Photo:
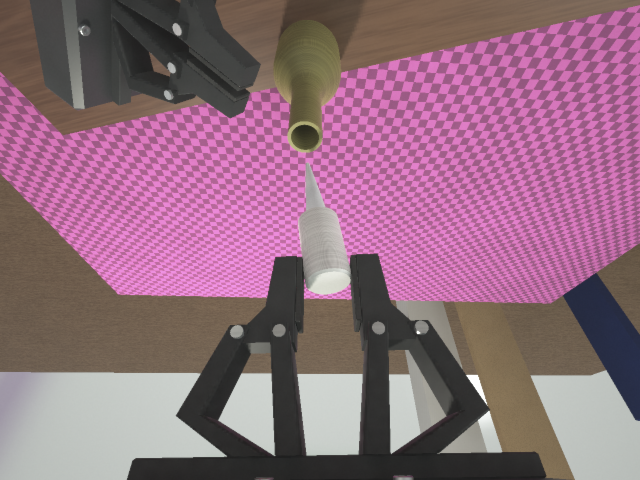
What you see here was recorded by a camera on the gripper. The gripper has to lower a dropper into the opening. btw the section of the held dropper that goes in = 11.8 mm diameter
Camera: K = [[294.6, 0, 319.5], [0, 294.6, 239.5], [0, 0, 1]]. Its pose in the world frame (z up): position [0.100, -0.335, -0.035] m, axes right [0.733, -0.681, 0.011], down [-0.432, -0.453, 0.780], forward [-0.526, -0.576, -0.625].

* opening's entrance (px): (305, 137)
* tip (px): (307, 164)
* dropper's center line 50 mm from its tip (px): (318, 226)
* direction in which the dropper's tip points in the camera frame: [-0.14, -0.77, 0.62]
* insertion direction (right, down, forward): [-0.01, -0.78, 0.63]
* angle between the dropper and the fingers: 7.5 deg
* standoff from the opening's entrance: 4.8 mm
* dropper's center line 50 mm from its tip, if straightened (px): (305, 227)
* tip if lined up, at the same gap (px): (304, 142)
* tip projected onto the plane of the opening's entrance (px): (307, 159)
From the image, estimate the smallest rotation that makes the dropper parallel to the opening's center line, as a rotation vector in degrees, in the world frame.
[-5, -6, 0]
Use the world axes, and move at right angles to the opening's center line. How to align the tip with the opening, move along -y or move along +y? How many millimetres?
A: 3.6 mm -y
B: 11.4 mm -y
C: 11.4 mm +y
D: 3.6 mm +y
C
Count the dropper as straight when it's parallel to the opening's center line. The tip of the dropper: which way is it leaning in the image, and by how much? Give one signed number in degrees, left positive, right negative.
7.3°
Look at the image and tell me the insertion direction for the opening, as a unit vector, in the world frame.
[0.00, 0.00, -1.00]
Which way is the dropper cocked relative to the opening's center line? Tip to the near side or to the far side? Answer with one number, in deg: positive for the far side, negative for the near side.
0.9
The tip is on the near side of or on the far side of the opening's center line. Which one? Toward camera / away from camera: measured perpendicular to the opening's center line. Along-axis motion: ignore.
far side
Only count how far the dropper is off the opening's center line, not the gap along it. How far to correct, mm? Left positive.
1.9 mm
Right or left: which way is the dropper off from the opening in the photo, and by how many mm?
Right, 1.9 mm
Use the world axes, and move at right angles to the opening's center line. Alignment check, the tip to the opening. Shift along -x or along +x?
+x
